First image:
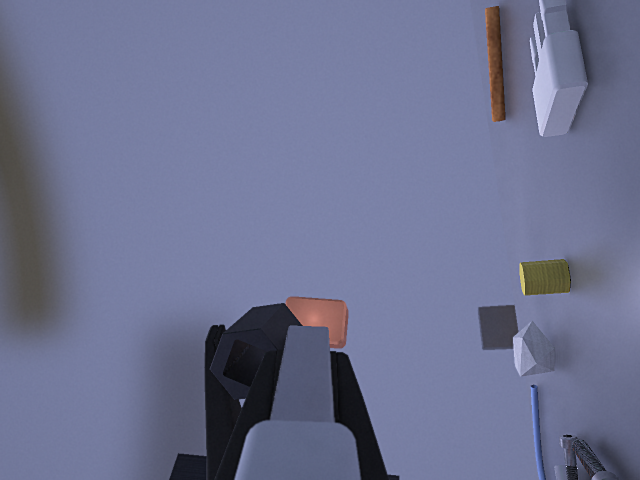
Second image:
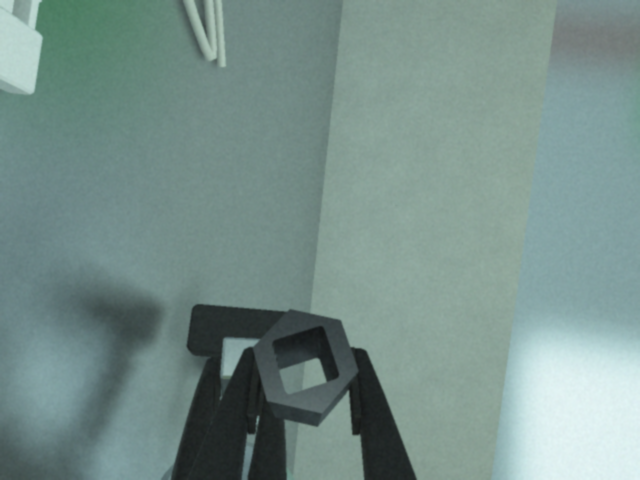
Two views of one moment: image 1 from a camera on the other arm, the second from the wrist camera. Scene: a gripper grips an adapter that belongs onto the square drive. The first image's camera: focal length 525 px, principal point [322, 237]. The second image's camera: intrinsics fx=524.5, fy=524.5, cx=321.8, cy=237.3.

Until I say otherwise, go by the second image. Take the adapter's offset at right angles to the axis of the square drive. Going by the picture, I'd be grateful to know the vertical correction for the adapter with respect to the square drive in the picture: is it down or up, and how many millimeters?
Up, 8 mm
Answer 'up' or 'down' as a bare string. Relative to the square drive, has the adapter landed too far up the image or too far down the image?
down
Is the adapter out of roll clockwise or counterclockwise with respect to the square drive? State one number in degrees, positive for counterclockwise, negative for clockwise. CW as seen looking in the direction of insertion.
18
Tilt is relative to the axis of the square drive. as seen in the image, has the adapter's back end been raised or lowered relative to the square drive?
it's been lowered.
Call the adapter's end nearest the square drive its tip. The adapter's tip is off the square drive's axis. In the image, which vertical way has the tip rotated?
Up
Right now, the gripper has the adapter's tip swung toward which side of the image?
Right
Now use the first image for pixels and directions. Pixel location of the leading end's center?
[247, 364]
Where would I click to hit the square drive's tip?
[307, 344]
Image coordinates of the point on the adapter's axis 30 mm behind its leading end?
[267, 338]
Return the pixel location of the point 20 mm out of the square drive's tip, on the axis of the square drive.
[309, 326]
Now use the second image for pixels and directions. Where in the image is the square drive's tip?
[242, 357]
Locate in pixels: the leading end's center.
[304, 384]
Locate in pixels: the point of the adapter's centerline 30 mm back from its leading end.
[305, 366]
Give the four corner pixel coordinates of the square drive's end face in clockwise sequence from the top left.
[226, 339], [261, 340], [259, 376], [223, 375]
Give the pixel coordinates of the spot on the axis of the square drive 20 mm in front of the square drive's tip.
[244, 340]
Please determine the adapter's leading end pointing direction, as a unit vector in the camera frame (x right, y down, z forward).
[-0.03, 0.41, 0.91]
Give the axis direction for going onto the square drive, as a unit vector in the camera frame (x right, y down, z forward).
[-0.16, 0.43, 0.89]
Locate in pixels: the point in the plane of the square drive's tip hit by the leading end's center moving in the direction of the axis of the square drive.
[304, 385]
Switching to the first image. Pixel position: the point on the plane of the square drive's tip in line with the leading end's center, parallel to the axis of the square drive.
[246, 366]
